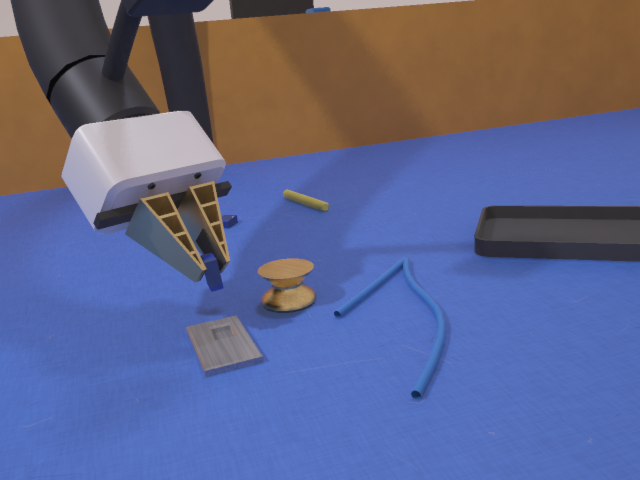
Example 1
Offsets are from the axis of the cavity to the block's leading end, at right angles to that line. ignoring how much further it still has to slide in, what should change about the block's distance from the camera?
make it closer
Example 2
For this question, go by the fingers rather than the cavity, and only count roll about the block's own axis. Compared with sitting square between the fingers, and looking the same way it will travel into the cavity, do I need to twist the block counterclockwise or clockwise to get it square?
counterclockwise
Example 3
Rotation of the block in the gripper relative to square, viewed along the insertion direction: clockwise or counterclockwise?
Clockwise
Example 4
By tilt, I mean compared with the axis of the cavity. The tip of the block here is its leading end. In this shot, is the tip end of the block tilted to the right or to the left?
It's tilted to the right.
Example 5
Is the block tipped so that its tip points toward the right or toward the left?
Its tip points toward the right.
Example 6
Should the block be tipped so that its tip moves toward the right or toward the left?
Its tip should move toward the left.
